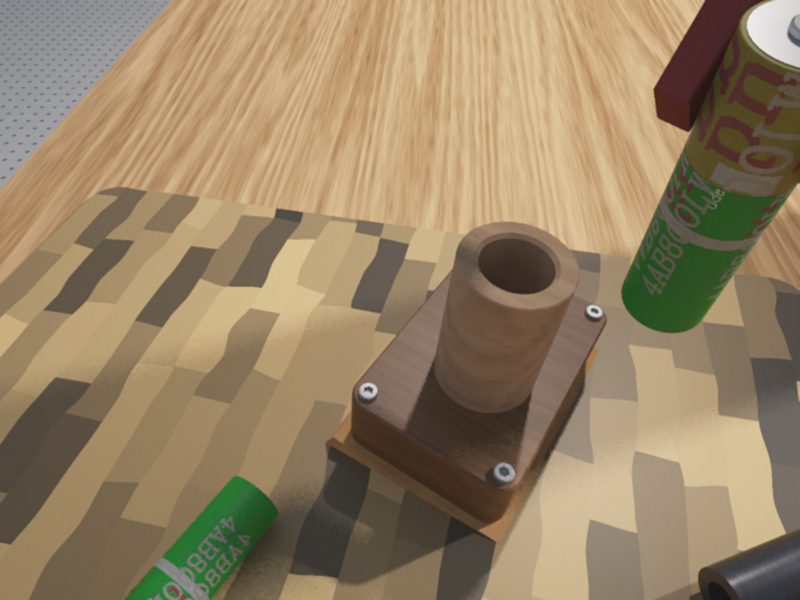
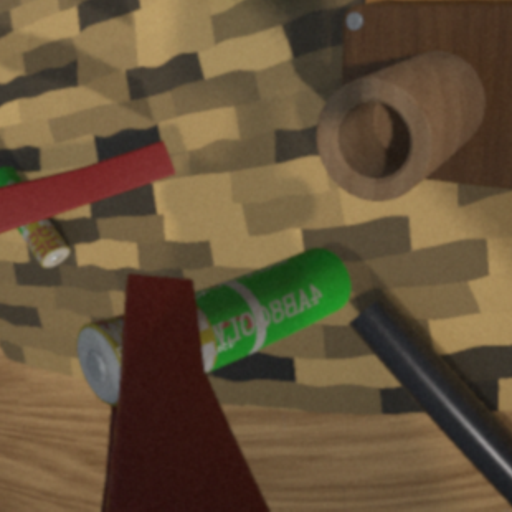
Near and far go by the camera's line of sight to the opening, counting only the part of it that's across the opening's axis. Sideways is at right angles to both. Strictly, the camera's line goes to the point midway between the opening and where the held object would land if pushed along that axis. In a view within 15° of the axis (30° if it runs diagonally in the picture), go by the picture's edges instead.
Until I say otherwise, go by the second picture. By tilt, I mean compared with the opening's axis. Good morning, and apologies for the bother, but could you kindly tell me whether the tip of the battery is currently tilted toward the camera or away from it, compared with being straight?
Toward
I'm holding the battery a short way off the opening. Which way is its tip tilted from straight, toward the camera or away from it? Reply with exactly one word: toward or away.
toward
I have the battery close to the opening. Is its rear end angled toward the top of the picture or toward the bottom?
Top
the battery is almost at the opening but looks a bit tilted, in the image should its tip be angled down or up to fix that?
its tip should be angled up.
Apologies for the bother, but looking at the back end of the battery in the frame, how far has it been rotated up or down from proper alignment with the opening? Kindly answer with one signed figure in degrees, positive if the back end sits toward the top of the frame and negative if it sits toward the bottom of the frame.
+9°
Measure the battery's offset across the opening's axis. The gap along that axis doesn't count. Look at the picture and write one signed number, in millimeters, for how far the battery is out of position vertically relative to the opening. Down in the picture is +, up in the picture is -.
+22.7 mm
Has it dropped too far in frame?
Yes
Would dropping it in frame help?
No
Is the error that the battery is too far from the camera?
Yes
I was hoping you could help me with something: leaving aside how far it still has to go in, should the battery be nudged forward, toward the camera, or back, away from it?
forward
